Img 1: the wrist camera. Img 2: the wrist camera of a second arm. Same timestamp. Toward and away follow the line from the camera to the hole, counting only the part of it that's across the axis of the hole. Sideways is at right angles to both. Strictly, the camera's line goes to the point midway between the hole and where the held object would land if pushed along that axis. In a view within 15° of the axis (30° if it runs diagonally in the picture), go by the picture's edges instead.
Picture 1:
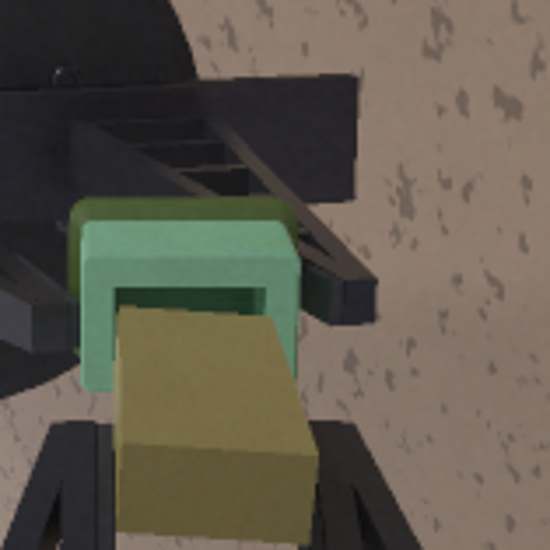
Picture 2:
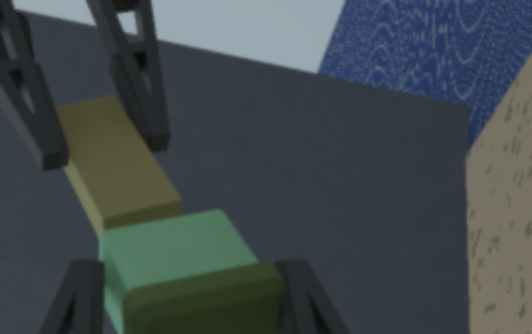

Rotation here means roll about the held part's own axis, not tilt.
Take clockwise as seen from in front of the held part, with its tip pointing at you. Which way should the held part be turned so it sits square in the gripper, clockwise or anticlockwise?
clockwise
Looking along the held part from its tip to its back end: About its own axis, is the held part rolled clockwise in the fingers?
no
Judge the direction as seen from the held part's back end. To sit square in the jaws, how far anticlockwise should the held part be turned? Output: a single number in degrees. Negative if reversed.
+4.0
